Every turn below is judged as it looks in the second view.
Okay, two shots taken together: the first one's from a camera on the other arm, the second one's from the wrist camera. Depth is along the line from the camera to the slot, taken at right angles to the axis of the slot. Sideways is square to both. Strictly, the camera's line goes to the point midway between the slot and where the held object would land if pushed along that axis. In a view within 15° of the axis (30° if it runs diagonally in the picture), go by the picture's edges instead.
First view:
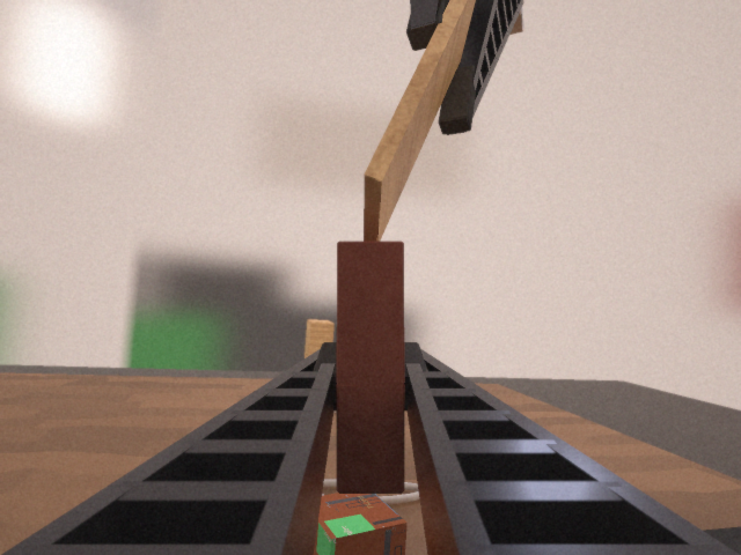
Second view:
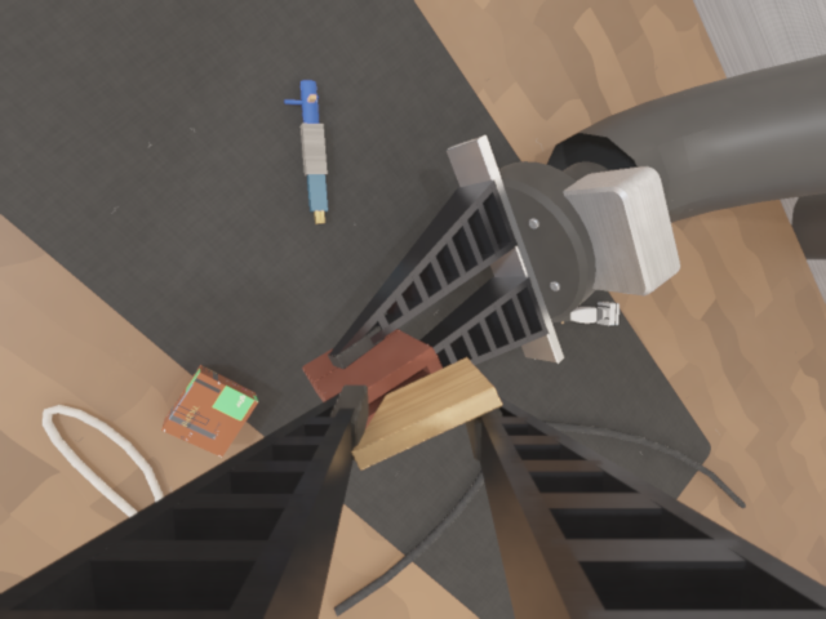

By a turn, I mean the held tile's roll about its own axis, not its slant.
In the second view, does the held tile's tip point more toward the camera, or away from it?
Away
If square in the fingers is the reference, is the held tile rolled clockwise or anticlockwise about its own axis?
Anticlockwise
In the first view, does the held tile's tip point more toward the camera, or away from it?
Toward
